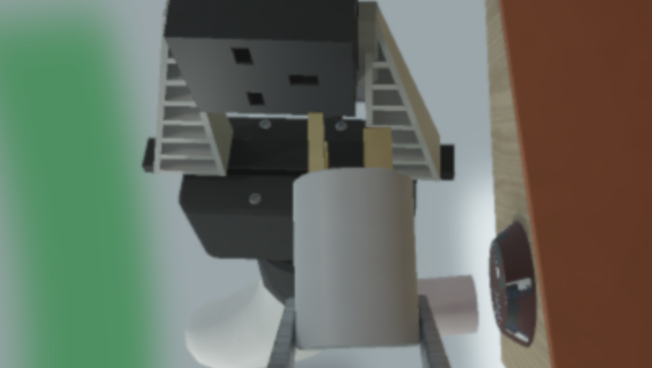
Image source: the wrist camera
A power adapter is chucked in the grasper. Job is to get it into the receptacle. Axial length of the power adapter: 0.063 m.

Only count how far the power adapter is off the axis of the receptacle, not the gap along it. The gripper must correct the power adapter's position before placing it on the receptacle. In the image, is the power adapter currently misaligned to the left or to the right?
To the right
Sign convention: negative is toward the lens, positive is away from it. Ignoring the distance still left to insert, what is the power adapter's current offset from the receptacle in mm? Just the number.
-8
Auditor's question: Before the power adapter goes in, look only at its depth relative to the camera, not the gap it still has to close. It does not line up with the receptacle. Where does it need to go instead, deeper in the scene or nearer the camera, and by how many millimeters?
Deeper in the scene, 8 mm
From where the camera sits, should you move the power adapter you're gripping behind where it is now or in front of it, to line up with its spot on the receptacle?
Behind
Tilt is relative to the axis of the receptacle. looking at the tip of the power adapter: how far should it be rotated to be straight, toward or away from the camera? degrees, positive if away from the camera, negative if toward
+9°
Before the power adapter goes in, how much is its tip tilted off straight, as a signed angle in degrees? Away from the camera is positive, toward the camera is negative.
-9°
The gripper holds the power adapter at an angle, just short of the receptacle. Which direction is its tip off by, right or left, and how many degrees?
Left, 5 degrees
